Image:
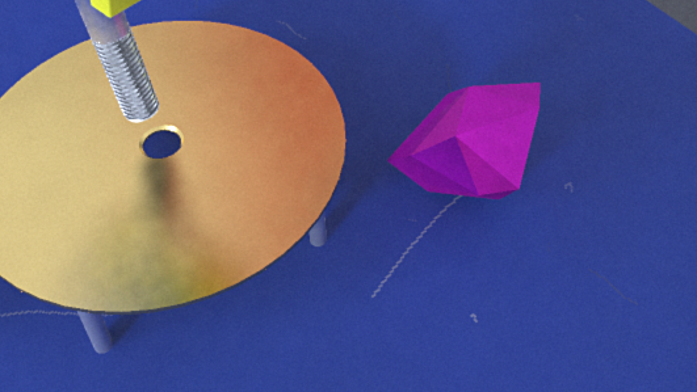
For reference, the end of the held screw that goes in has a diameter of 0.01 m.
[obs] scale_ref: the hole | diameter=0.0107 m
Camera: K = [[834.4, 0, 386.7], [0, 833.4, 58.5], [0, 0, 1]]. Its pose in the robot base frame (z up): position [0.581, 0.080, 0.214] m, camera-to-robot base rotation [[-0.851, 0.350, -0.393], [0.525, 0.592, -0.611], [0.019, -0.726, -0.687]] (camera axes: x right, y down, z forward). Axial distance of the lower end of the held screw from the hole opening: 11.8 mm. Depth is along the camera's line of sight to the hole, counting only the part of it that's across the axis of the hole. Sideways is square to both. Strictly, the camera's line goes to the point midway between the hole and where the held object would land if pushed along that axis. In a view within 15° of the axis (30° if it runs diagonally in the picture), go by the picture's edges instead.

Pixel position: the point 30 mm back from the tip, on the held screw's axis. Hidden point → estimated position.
(108, 27)

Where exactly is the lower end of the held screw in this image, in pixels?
(142, 109)

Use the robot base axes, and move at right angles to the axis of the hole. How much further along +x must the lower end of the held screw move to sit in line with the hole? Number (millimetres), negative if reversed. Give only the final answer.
-2

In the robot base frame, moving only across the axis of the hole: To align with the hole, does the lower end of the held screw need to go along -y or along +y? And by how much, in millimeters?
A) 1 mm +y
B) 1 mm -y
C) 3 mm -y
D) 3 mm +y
D

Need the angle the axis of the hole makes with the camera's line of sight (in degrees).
43°

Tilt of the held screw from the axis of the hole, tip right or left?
right

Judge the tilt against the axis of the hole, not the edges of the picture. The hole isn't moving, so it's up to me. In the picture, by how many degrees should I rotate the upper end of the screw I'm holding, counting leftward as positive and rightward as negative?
-5°

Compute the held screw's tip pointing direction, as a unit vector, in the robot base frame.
[-0.08, 0.04, -1.00]

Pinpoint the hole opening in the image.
(161, 141)

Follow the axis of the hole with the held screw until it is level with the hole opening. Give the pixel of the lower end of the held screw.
(149, 138)

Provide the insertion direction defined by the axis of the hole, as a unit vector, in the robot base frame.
[0.00, 0.00, -1.00]

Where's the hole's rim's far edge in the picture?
(157, 128)

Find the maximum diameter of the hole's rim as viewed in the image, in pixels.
39 px

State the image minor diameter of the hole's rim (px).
28 px

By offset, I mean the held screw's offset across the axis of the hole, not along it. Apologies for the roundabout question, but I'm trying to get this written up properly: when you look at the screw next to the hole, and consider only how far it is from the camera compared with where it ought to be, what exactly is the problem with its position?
It's too far from the camera

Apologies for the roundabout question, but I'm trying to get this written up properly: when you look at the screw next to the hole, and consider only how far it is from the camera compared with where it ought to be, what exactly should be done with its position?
Move it closer to the camera

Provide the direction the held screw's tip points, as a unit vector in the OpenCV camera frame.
[0.07, 0.72, 0.69]

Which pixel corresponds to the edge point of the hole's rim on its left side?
(142, 146)
